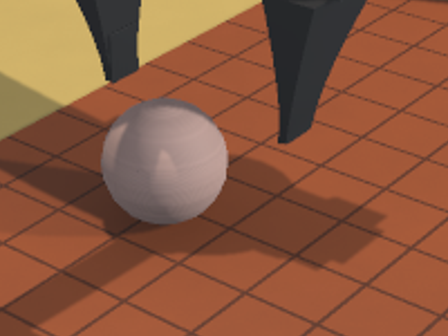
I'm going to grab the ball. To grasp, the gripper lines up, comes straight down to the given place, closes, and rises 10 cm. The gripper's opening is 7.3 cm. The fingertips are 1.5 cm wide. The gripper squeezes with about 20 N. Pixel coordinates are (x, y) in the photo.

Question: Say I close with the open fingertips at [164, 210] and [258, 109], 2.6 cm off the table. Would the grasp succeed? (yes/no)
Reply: no
